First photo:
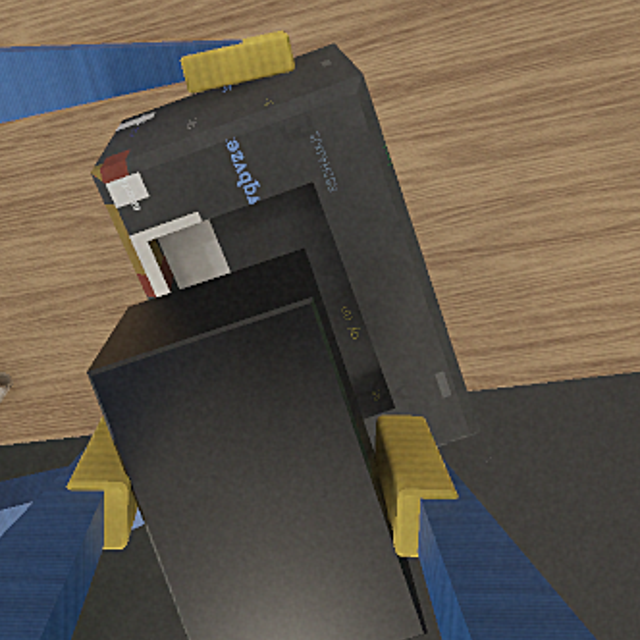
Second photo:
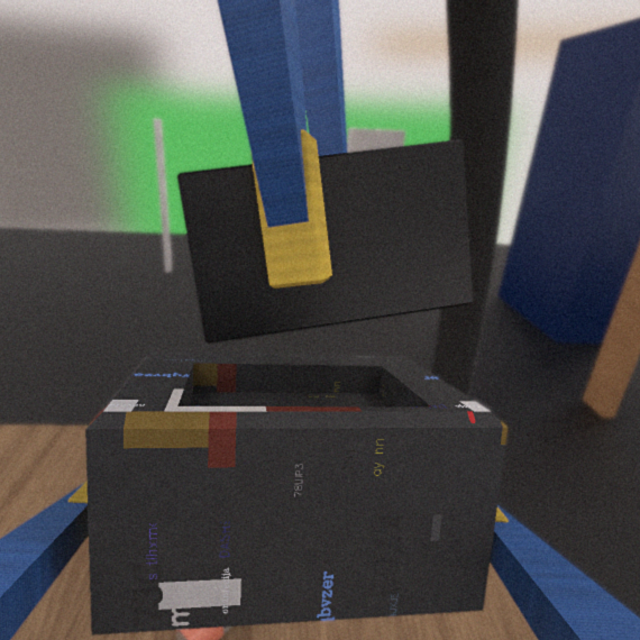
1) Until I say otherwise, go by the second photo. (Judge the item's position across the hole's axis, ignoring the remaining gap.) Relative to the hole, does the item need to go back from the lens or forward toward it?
Back from the lens, 3.4 mm.

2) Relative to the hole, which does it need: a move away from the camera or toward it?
away

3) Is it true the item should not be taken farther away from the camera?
No

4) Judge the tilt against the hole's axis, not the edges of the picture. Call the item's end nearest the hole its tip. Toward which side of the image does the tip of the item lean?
Right

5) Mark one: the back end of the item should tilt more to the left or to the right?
right

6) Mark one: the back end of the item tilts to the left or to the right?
left

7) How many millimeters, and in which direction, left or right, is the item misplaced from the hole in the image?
4.8 mm, right

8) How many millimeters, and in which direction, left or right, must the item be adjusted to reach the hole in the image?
4.8 mm, left
